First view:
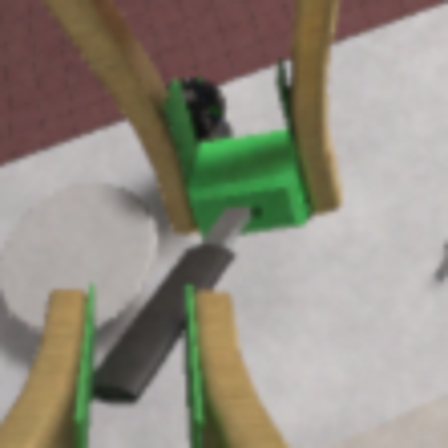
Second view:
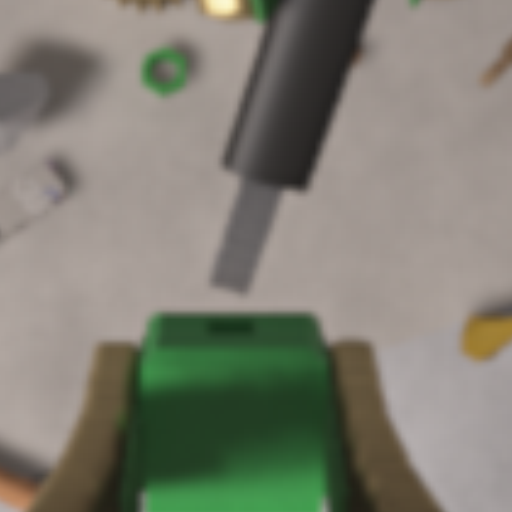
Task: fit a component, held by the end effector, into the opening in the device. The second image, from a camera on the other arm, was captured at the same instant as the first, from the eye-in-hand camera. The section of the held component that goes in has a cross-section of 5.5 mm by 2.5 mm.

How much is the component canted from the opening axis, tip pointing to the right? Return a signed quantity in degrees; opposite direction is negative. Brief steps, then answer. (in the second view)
Tip at (228, 286)
30 mm back along its center line: (296, 84)
If it were straight, that would be at (226, 74)
The difference has a component of 69.3 px to the right
At about 7.97 px/mm, that's 69.3 / 7.97 = 8.7 mm
Its rear end leans asin(8.7 / 30) = 17° that way, so its tip points to the left
So: -17
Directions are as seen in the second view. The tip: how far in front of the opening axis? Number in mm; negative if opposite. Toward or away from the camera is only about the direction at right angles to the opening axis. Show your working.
The second view: tip at (228, 286), opening at (230, 327)
The first view: tip at (239, 212), opening at (248, 214)
Let g be the gap along the axis, d the offset away from the second view's camera, and s the offset to the right in the second view
s ≈ -0.4 mm
In the second view it looks 5.5 mm out along the axis: 0.86 g + 0.51 d = 5.5
In the first view it looks 0.0 mm out along the axis: 0.51 g + 0.8 d + 0.32 s = 0.0
Solving: g = 10.1 mm, d = -6.3 mm
So: 6.3
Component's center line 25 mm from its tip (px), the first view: (193, 276)
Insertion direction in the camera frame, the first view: [0.19, -0.42, 0.89]
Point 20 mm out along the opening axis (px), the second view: (230, 200)
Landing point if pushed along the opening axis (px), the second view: (228, 350)
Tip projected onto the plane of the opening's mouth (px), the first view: (243, 190)
